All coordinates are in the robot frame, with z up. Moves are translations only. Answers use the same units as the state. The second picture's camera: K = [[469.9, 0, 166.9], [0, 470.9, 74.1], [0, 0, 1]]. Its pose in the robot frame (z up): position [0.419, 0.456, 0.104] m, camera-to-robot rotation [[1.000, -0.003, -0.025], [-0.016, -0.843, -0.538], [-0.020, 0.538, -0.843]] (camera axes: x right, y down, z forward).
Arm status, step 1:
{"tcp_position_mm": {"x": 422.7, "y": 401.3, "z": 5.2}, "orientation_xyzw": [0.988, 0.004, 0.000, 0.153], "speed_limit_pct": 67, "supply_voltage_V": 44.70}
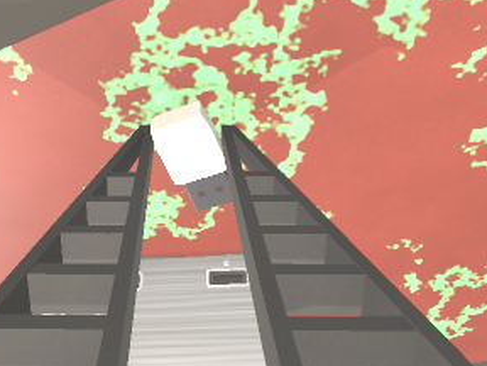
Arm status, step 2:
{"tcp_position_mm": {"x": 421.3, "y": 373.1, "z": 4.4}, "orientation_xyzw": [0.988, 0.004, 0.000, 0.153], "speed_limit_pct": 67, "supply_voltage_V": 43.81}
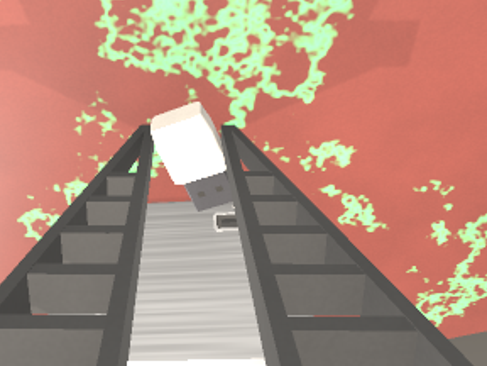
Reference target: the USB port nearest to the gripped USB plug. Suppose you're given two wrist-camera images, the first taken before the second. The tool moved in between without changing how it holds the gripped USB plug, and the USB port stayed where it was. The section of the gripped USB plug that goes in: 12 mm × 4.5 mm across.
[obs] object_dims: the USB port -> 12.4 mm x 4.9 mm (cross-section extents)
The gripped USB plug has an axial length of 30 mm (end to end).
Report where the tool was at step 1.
{"x": 422.7, "y": 401.3, "z": 5.2}
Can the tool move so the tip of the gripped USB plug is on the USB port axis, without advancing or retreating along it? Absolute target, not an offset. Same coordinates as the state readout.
{"x": 427.0, "y": 373.5, "z": 3.8}
